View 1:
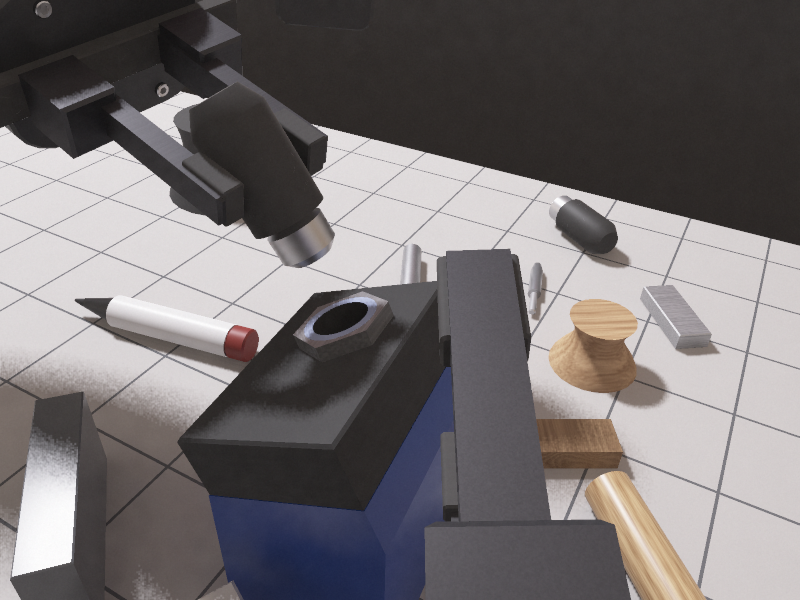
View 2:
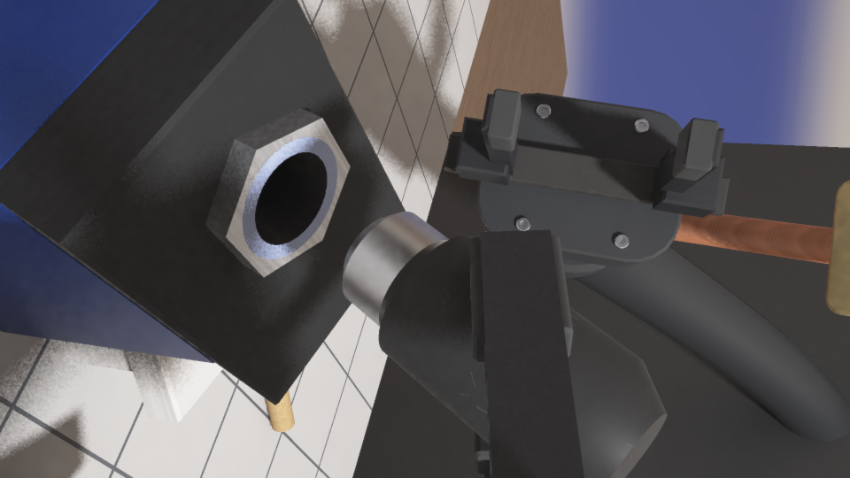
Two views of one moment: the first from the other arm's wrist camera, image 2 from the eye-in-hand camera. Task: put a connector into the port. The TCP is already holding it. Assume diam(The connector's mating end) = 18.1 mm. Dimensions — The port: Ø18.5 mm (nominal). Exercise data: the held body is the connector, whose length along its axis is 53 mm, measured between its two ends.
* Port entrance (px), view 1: (340, 318)
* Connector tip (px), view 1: (313, 256)
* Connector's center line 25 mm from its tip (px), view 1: (268, 184)
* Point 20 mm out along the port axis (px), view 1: (315, 262)
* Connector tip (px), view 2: (372, 248)
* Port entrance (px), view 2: (292, 199)
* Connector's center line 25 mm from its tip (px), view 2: (482, 337)
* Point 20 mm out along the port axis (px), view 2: (376, 244)
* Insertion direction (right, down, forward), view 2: [-0.79, -0.41, 0.45]
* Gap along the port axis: 21.2 mm
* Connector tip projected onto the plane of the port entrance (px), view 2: (282, 200)
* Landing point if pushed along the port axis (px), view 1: (339, 314)

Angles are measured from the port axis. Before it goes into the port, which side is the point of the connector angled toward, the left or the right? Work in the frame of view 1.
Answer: It's angled toward the right.

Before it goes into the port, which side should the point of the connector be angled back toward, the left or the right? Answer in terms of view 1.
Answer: It should be angled back toward the left.

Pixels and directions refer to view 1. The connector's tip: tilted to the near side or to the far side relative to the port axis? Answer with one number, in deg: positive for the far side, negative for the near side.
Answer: -4

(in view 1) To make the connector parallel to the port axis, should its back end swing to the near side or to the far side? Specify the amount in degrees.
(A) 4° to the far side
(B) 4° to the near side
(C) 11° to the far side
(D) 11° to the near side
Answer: B

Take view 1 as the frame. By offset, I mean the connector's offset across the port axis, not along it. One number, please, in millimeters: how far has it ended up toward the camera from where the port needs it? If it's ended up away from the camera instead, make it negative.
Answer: -2.8 mm

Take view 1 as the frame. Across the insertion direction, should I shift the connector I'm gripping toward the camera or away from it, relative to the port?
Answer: I should shift it toward the camera.
